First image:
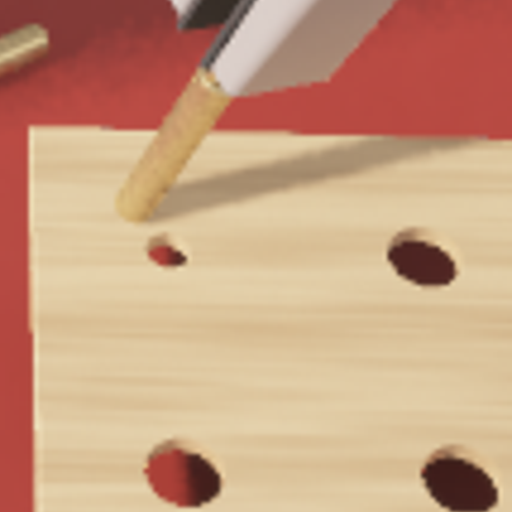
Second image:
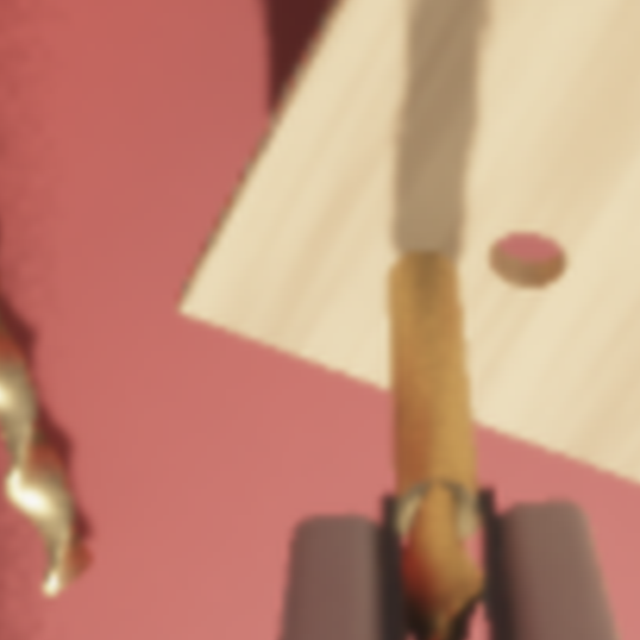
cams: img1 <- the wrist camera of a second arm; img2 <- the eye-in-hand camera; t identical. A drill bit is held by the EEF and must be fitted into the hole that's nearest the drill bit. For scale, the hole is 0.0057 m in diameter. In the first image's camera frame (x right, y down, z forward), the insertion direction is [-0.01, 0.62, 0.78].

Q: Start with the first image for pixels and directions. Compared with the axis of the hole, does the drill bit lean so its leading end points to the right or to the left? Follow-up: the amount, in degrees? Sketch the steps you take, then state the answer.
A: Leading end at [131, 209]
20 mm back along its center line: [193, 115]
If it were straight, that would be at [147, 105]
The difference has a component of 46.9 px to the right
At about 8.25 px/mm, that's 46.9 / 8.25 = 5.7 mm
Its back end leans asin(5.7 / 20) = 17° that way, so its leading end points to the left
Final answer: Left, 17°
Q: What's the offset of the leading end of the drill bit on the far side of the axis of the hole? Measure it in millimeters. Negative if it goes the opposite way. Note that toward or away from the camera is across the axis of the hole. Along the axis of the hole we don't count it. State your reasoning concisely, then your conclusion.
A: The first image: leading end at [131, 209], hole at [168, 250]
The second image: leading end at [423, 278], hole at [527, 260]
Let g be the gap along the axis, d the offset away from the first image's camera, and s the offset to the right in the first image
s ≈ -5.6 mm
In the first image it looks 4.3 mm out along the axis: 0.62 g + 0.78 d + 0.01 s = 4.3
In the second image it looks 2.1 mm out along the axis: 0.71 g - 0.35 d - 0.61 s = 2.1
Solving: g = 0.6 mm, d = 5.1 mm
Final answer: 5.1
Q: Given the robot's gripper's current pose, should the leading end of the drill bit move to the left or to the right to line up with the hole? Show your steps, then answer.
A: Leading end at [131, 209], hole at [168, 250]
Gap along the axis ≈ 0.7 mm
Pushed straight in, it lands at [130, 212]
Its miss has a component of 43.9 px to the left
Scale that way ≈ 7.82 px/mm
Offset = 43.9 / 7.82 = 5.6 mm
Final answer: Right
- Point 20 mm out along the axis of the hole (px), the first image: [187, 148]
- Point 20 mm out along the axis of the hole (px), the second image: [502, 483]
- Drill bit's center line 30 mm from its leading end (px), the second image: [440, 539]
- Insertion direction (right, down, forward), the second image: [0.12, -0.58, 0.80]
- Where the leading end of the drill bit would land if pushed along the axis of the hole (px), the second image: [424, 271]
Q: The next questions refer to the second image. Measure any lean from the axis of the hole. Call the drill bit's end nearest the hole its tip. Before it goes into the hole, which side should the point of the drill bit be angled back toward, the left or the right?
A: It should be angled back toward the right.
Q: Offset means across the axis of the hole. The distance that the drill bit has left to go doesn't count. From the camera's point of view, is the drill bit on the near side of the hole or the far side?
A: The far side.
